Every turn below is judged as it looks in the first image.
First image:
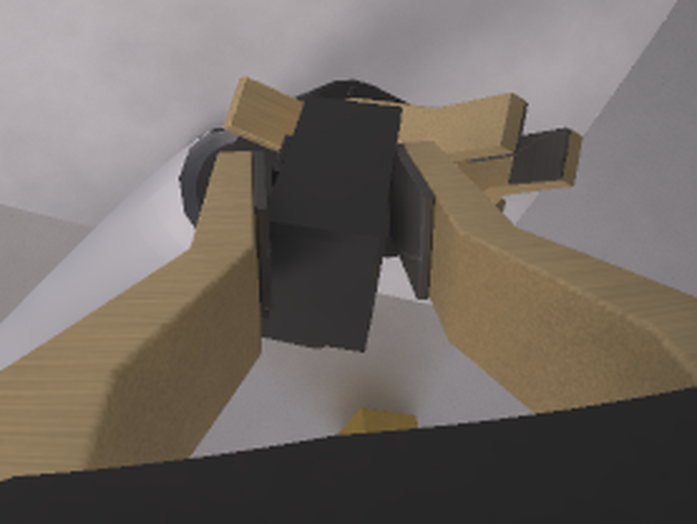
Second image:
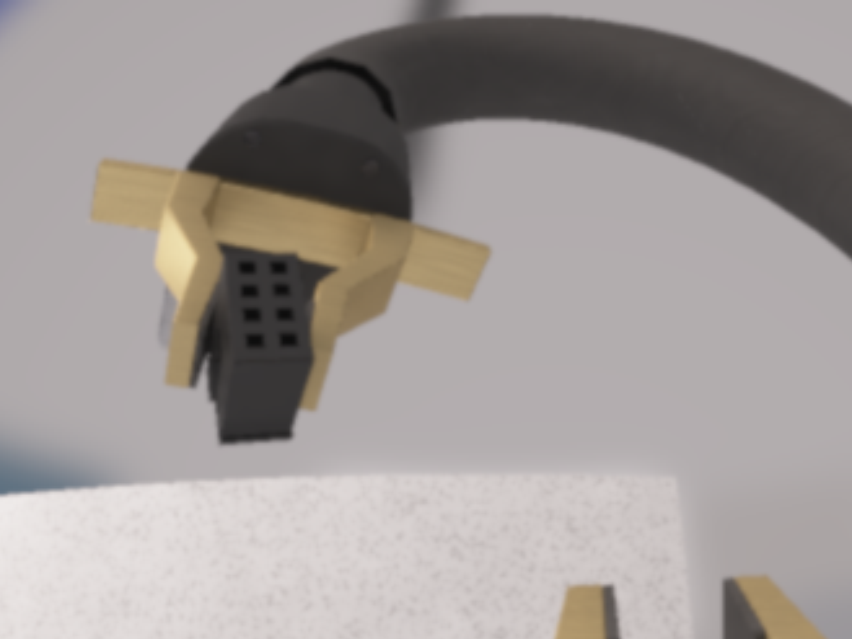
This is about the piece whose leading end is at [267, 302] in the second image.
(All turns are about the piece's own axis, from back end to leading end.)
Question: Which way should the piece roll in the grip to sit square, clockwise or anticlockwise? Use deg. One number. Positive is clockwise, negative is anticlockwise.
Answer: -16.6

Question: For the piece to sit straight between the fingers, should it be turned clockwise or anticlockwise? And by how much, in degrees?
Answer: 16.6° anticlockwise

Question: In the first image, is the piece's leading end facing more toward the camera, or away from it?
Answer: away
